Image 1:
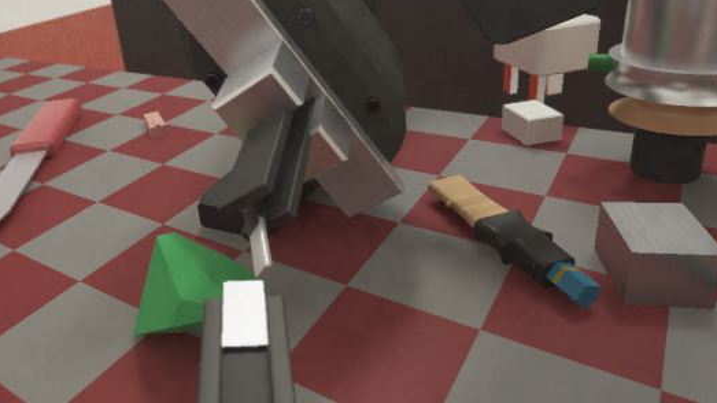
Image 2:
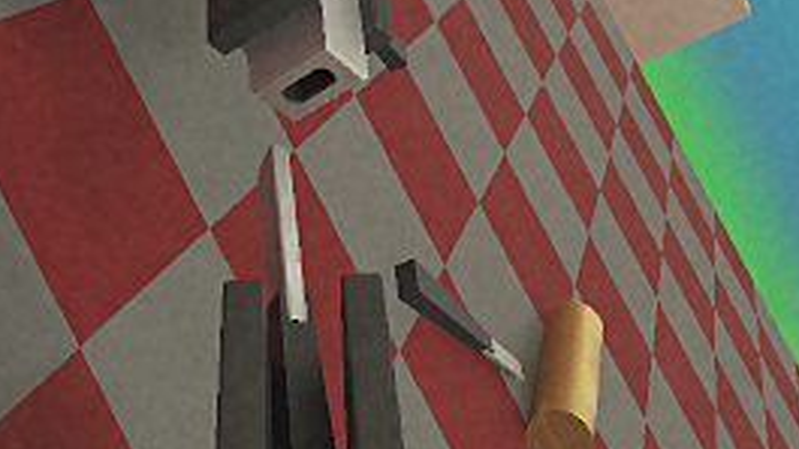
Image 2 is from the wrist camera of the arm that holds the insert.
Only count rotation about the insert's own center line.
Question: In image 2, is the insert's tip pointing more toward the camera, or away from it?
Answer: away
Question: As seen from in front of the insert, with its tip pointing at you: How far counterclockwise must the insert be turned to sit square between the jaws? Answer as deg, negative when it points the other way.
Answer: -20
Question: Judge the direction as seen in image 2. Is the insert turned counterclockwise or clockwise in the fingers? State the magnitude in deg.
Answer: 20° clockwise
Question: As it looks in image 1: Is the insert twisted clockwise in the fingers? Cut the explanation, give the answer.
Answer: no
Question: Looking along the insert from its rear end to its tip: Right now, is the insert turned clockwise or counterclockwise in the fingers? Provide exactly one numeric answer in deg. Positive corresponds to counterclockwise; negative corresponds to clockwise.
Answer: -20
